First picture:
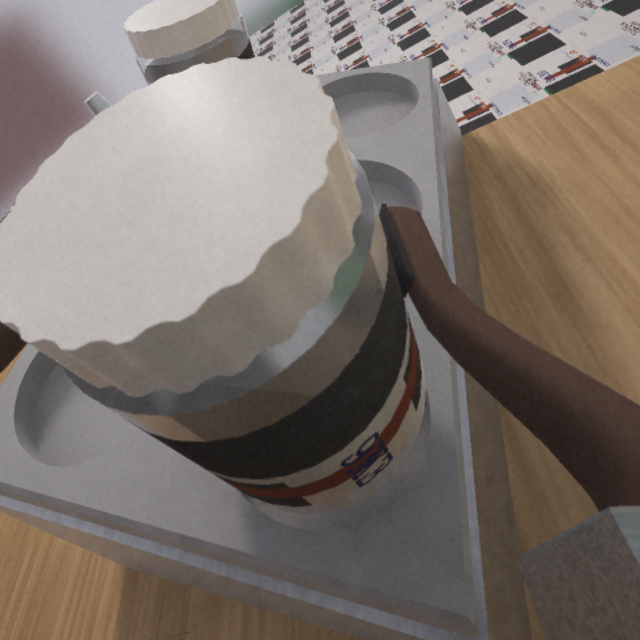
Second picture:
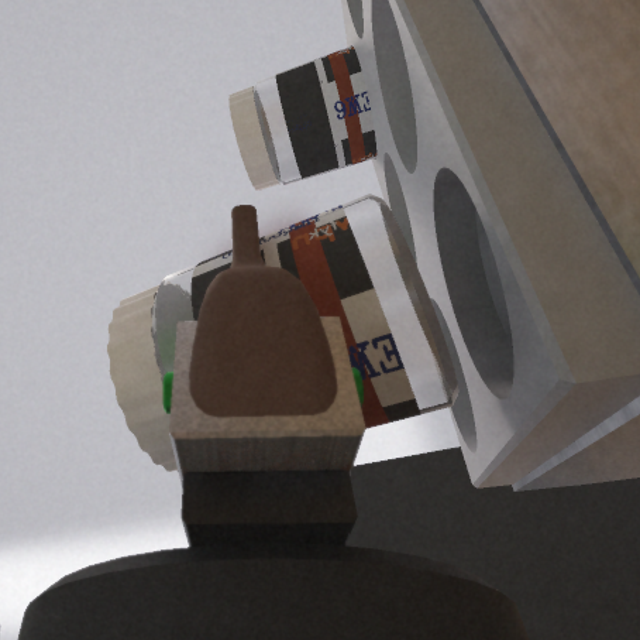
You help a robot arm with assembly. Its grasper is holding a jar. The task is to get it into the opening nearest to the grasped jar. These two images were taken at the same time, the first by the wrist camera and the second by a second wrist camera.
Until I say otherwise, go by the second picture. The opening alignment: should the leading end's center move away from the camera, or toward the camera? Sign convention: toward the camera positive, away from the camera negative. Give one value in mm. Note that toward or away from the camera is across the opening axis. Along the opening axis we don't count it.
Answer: -0.4
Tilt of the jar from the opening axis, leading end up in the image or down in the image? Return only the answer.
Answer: up
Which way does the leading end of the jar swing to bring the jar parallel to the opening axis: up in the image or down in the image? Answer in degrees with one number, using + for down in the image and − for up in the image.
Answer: 7
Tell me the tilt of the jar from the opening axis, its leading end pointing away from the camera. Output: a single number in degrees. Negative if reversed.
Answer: -1
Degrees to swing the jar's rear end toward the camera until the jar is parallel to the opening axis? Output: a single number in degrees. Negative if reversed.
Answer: 1
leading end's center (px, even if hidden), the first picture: (305, 379)
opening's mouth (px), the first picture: (313, 400)
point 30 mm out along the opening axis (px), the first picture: (284, 332)
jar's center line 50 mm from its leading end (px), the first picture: (211, 252)
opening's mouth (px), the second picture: (467, 282)
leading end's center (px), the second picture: (416, 294)
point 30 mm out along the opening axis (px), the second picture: (333, 311)
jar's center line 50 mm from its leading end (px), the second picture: (221, 359)
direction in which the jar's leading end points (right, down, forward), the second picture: [0.89, -0.34, -0.30]
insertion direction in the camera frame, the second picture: [0.93, -0.23, -0.29]
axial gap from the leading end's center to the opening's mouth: 10.9 mm
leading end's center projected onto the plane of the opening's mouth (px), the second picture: (467, 283)
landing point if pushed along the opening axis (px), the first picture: (314, 401)
